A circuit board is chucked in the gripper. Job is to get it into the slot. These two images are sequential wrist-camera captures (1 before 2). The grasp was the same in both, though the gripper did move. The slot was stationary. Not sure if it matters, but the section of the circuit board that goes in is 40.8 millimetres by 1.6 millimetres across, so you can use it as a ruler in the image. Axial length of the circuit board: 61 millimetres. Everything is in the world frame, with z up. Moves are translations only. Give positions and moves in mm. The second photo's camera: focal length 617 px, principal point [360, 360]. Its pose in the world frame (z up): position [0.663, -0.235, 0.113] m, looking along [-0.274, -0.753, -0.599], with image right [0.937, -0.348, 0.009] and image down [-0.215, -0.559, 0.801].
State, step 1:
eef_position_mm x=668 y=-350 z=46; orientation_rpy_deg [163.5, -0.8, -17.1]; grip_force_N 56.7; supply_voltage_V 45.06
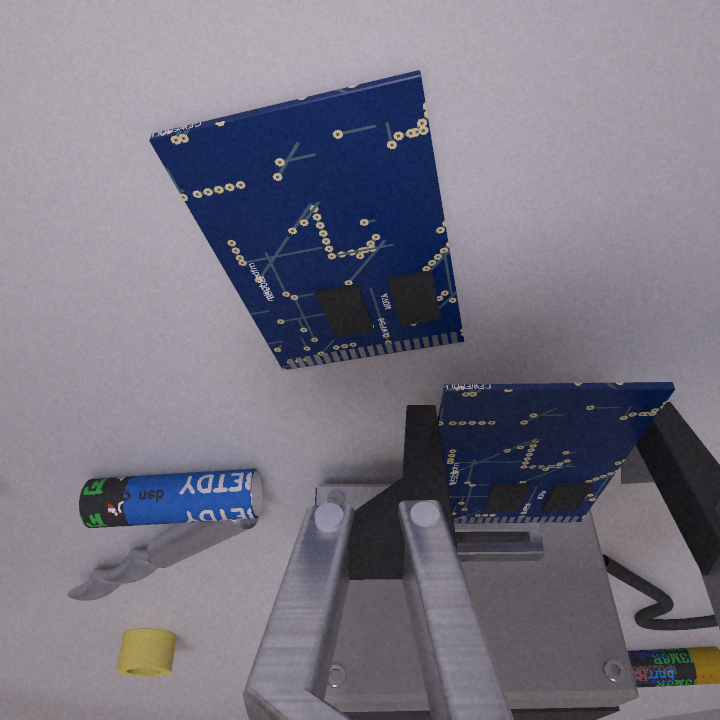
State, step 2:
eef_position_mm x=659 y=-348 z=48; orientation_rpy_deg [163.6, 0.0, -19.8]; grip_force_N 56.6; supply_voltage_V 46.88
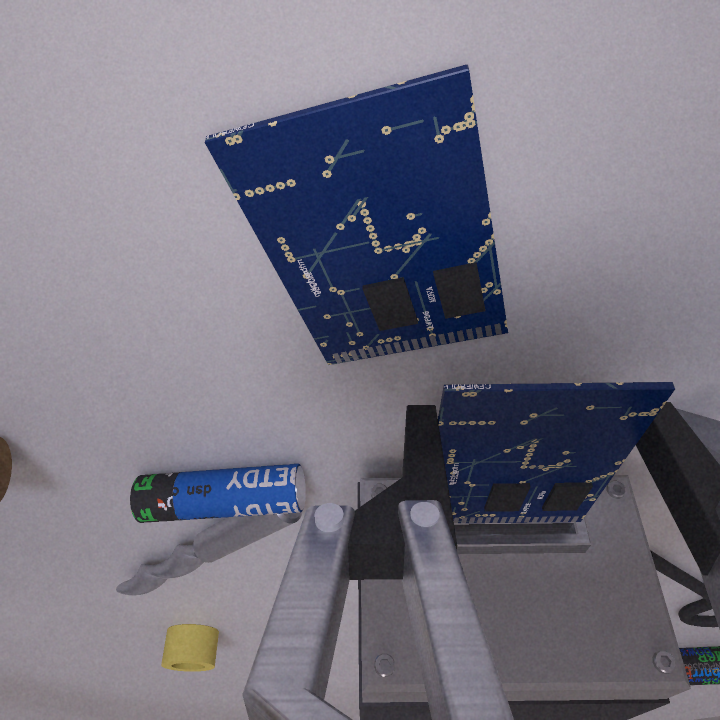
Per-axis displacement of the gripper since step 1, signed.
x=-9 y=2 z=2
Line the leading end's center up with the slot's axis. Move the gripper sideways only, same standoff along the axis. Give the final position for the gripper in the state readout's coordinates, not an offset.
x=659 y=-348 z=48
